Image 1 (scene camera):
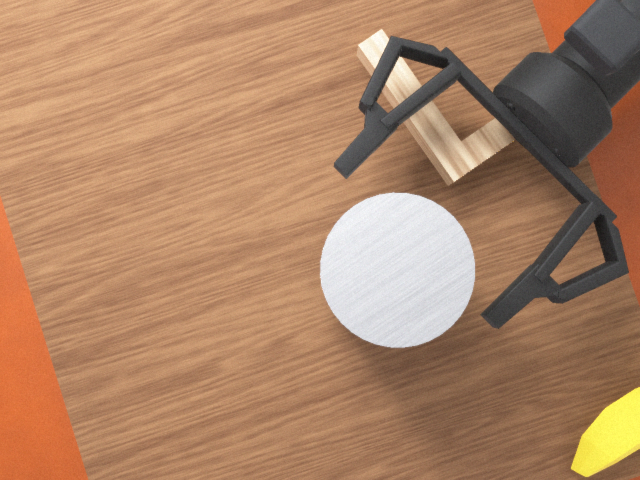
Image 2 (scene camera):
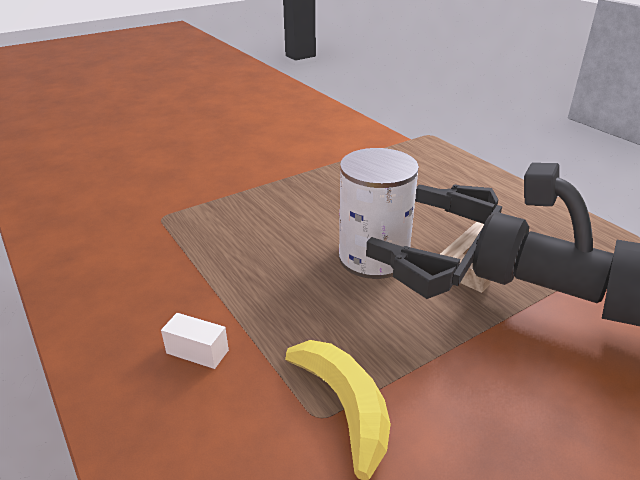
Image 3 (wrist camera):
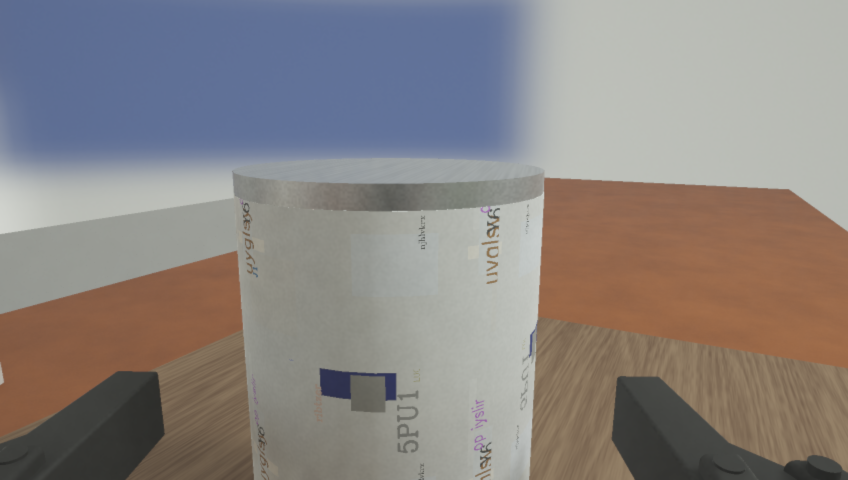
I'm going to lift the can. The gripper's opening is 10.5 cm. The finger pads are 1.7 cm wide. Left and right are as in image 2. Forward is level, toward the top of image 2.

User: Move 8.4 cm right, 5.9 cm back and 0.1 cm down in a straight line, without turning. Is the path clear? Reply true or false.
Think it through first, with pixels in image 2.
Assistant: Path of the gripper's tip: (394, 217) to (494, 252)
Height above the table: 5.6 cm to 5.6 cm
Nothing is in the way.
Answer: true
